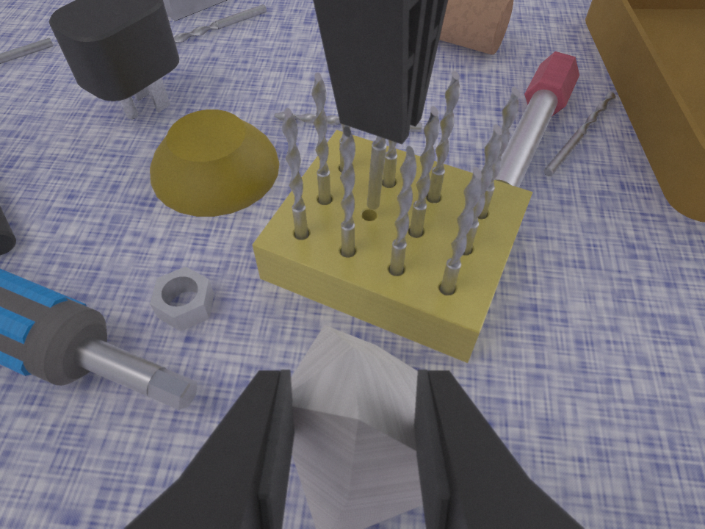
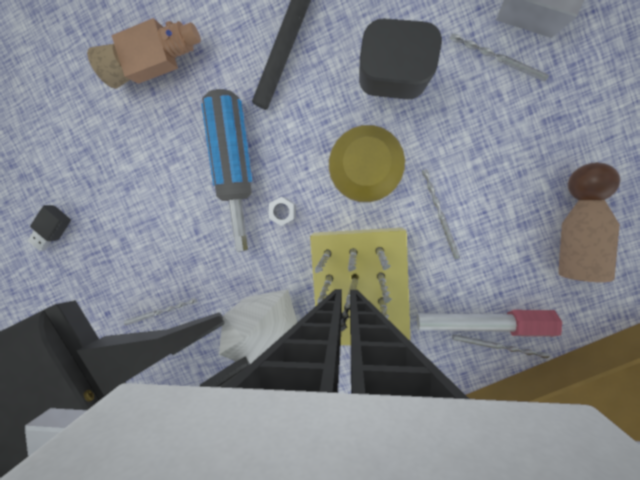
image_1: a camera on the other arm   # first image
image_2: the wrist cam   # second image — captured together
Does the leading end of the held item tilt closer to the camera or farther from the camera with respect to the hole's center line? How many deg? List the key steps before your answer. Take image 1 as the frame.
Leading end at (373,205)
20 mm back along its center line: (377,161)
If it were straight, that would be at (375,156)
The difference has a component of 5.1 px closer to the camera
At about 2.54 px/mm, that's 5.1 / 2.54 = 2.0 mm
Its tail end leans asin(2.0 / 20) = 6° that way, so its leading end points farther from the camera
Answer: farther, 6°
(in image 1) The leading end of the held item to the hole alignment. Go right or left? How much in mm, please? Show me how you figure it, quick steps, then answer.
Leading end at (373,205), hole at (369,214)
Gap along the axis ≈ 4.8 mm
Pushed straight in, it lands at (372,215)
Its miss has a component of 3.2 px right
Scale that way ≈ 3.21 px/mm
Offset = 3.2 / 3.21 = 1.0 mm
Answer: left, 1.0 mm
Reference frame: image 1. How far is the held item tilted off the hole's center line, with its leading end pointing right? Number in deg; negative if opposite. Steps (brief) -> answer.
Leading end at (373,205)
20 mm back along its center line: (377,161)
If it were straight, that would be at (375,156)
The difference has a component of 2.2 px right
At about 3.65 px/mm, that's 2.2 / 3.65 = 0.6 mm
Its tail end leans asin(0.6 / 20) = 2° that way, so its leading end points left
Answer: -2
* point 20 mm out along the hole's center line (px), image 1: (371,167)
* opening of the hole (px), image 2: (354,277)
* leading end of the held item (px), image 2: (354,281)
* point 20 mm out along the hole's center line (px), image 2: (354,286)
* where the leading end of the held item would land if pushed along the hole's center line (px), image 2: (354,279)
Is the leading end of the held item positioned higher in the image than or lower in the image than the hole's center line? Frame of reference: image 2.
lower
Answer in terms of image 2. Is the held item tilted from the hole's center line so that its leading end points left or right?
right
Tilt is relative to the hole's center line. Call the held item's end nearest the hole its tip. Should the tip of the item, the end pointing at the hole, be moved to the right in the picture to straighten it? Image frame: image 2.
No
